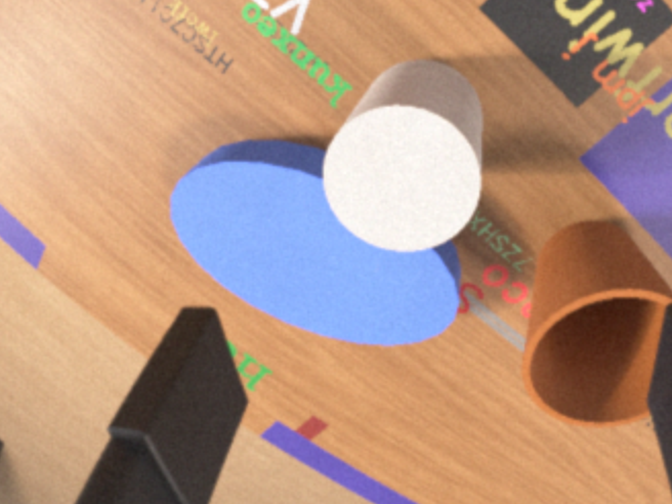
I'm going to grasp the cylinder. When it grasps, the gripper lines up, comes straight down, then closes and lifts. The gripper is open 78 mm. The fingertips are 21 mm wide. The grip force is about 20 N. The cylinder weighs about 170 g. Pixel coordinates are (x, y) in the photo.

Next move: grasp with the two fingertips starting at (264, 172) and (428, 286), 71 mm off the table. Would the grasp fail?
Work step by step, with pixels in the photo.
Way in: clear.
The fingers overlap it by 3 mm from their tips.
They meet a corner or a slope.
That's too steep for friction to hold.
Answer: Yes.
